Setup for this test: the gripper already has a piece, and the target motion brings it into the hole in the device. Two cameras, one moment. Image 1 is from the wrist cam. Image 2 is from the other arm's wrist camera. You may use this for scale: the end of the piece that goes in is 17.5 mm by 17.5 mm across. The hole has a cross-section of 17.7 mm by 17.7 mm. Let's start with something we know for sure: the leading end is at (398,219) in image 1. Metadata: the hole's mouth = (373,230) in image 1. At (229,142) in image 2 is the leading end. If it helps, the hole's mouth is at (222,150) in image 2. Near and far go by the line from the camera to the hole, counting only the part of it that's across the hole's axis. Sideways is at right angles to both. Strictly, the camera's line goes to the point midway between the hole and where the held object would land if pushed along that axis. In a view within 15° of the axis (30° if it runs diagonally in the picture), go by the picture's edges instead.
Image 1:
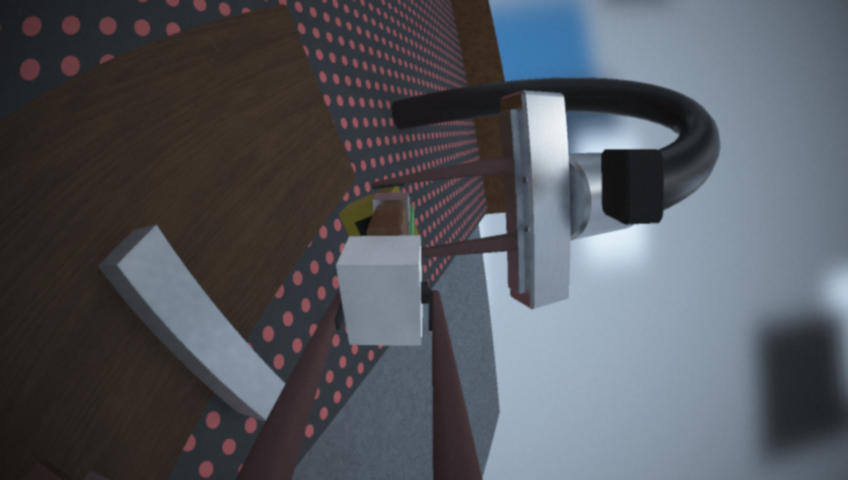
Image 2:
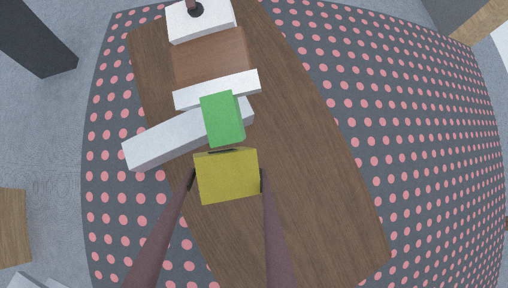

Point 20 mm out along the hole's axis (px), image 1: (366,242)
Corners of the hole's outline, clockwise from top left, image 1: (354,222), (381,211), (393,238), (367,248)
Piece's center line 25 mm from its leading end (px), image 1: (394,238)
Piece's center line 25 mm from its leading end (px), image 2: (219,98)
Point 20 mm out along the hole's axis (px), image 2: (217,119)
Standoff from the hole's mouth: 5 mm
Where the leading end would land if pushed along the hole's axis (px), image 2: (230,152)
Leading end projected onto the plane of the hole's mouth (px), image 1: (399,216)
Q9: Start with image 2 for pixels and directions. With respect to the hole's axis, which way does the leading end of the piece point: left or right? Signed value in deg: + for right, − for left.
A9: +5.5
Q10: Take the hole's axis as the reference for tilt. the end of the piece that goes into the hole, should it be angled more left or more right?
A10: left
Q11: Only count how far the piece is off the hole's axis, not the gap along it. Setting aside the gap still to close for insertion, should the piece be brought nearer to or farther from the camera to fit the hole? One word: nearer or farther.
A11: farther
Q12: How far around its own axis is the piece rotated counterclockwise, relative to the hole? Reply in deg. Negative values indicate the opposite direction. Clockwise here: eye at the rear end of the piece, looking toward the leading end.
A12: -21.5
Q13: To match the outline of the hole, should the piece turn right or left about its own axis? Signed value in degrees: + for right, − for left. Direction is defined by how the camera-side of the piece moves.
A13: +21.5
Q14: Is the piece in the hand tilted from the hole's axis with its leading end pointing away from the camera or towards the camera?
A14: Away
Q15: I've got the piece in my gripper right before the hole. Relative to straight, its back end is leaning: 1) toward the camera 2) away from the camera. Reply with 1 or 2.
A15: 1
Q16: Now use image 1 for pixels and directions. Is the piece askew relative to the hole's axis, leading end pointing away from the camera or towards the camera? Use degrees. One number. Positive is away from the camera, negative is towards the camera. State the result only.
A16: -3.0
